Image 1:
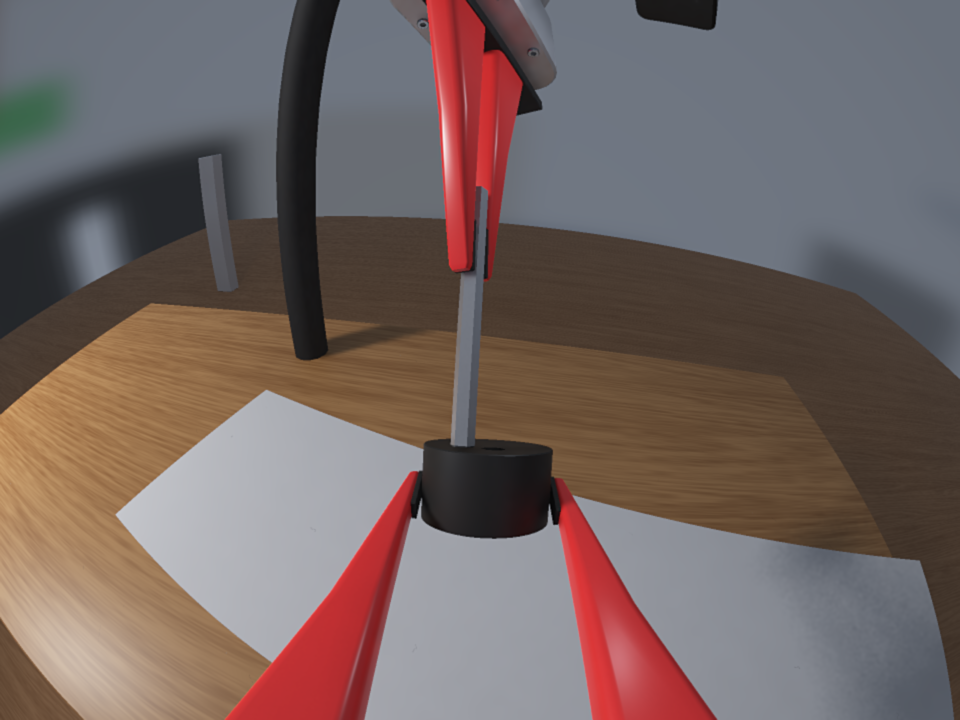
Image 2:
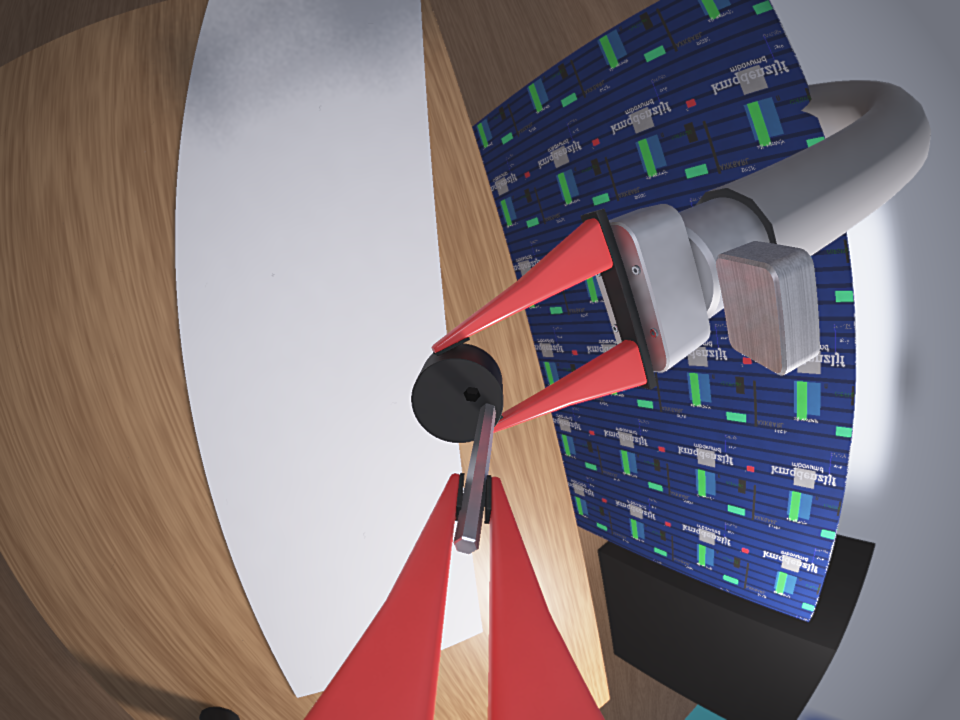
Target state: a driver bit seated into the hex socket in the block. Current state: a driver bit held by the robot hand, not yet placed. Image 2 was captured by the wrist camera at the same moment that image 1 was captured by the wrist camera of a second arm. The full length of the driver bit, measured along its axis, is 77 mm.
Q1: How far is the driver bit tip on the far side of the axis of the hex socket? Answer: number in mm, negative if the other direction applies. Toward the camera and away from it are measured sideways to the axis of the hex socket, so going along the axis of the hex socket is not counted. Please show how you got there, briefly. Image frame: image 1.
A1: Image 1: tip at x=462, y=446, hex socket at x=493, y=448
Image 2: tip at x=488, y=409, hex socket at x=472, y=394
Let g be the gap along the axis, d the offset away from image 1's camera, and s the offset to the right in image 1
s ≈ -8.5 mm
In image 1 it looks 0.1 mm out along the axis: 0.99 g + 0.12 d = 0.1
In image 2 it looks 7.4 mm across the axis (right is positive): -0.87 d - 0.5 s = 7.4
Solving: g = 0.5 mm, d = -3.6 mm
Answer: -3.6
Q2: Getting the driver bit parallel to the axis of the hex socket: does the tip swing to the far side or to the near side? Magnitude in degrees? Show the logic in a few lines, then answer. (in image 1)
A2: If it were straight, the driver bit would be seen about 83° from end-on
It's seen about 86° from end-on
Its tail end leans 86 - 83 = 3° to the far side, so its tip points to the near side
Answer: far side, 3°
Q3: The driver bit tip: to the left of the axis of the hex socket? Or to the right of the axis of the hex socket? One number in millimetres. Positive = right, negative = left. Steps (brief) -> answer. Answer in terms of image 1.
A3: Tip at x=462, y=446, hex socket at x=493, y=448
Gap along the axis ≈ 0.6 mm
Pushed straight in, it lands at x=462, y=449
Its miss has a component of 31.1 px left
Scale that way ≈ 3.64 px/mm
Offset = 31.1 / 3.64 = 8.5 mm
Answer: -8.5
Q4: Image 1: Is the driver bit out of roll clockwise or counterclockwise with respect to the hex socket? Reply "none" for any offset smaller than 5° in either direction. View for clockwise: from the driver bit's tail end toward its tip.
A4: clockwise
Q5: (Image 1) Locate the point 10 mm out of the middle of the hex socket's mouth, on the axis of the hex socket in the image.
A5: x=495, y=413
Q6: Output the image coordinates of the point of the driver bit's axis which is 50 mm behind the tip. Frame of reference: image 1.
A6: x=472, y=270
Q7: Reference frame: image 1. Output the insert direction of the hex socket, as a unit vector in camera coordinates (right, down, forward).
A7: [-0.05, 1.00, -0.08]
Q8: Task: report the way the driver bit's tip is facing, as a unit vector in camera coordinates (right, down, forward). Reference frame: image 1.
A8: [-0.05, 0.99, -0.14]
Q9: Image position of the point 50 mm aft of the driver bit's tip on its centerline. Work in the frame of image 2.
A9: x=476, y=482
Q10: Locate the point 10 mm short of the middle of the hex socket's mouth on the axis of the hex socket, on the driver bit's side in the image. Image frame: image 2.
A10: x=470, y=404
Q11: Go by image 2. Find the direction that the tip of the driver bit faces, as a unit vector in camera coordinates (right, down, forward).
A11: [0.08, -0.34, 0.94]
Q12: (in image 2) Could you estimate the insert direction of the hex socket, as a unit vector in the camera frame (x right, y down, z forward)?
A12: [0.03, -0.32, 0.95]
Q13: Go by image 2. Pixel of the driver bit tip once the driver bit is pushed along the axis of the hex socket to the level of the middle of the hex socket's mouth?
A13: x=488, y=409
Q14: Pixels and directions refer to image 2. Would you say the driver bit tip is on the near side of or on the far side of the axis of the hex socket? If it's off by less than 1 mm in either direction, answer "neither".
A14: far side
